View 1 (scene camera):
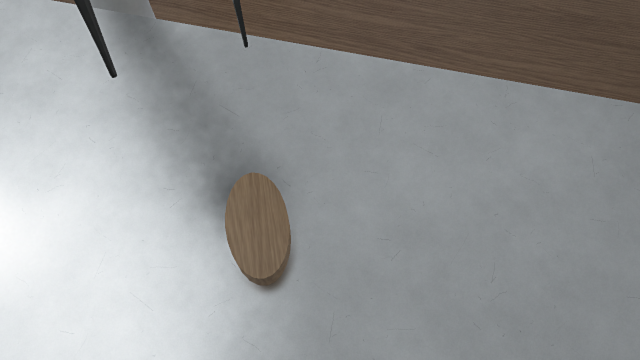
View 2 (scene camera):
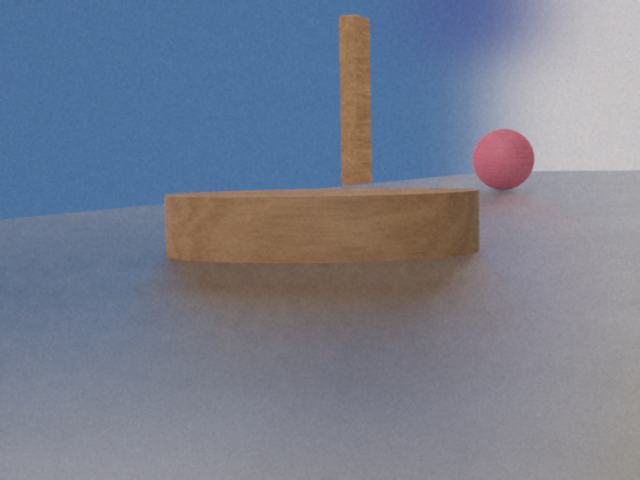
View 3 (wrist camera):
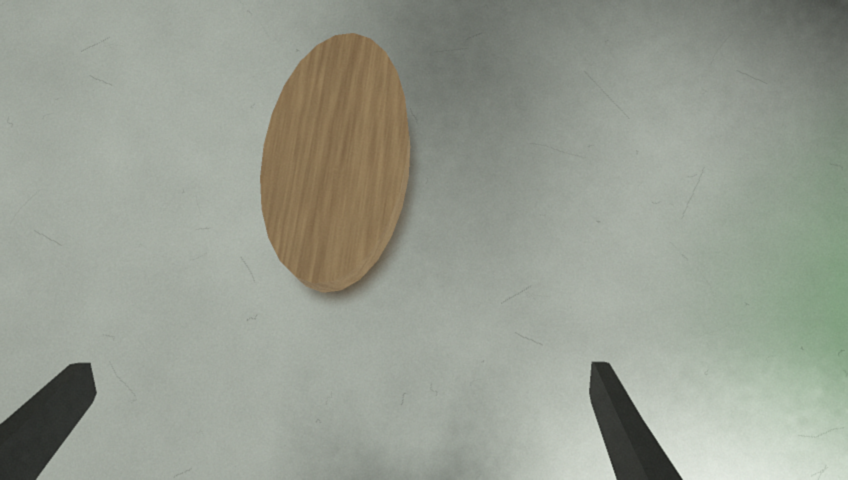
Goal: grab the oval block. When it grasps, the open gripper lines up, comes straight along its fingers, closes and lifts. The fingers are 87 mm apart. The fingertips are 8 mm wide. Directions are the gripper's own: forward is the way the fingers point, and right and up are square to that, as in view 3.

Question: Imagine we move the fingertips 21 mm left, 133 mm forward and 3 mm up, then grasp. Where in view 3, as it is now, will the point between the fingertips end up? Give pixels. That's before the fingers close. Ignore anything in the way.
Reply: (328, 168)

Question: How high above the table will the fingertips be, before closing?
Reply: 12 mm

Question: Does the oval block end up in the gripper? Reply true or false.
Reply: true
